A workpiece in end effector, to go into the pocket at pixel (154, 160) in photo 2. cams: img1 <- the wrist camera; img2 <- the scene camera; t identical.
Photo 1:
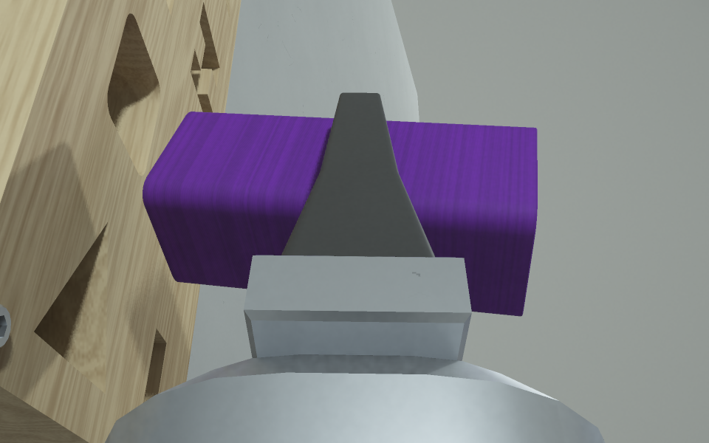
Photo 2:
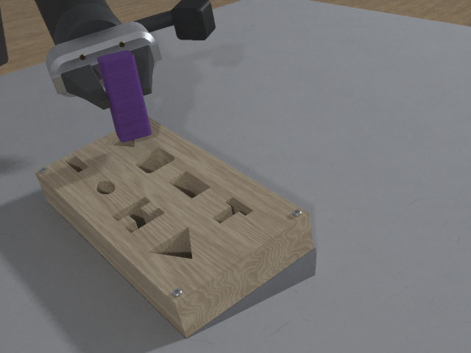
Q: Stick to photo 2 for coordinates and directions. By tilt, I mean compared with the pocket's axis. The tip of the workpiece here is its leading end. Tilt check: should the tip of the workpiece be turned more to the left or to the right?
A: right

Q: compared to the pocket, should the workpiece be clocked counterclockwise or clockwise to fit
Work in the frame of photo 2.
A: counterclockwise

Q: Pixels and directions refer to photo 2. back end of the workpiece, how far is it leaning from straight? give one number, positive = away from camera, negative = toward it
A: +11°

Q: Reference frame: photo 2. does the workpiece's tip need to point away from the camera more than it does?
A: yes

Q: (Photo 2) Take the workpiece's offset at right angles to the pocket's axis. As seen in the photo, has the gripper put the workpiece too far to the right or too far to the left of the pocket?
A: It has put it too far to the left.

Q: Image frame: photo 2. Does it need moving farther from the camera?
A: No.
